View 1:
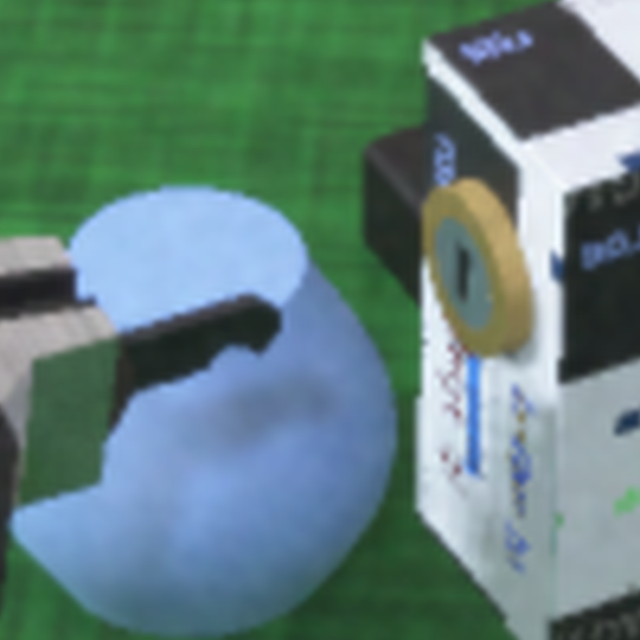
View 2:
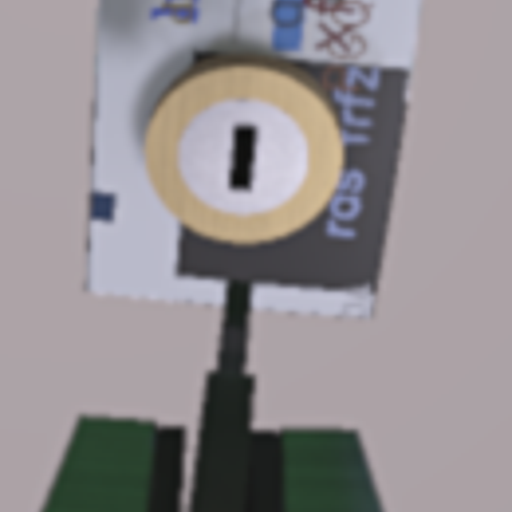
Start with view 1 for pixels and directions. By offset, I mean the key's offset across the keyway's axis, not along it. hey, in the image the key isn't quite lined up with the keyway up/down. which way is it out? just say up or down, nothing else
up

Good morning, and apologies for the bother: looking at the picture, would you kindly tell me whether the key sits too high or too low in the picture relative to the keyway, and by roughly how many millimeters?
Too high, by 1.7 mm
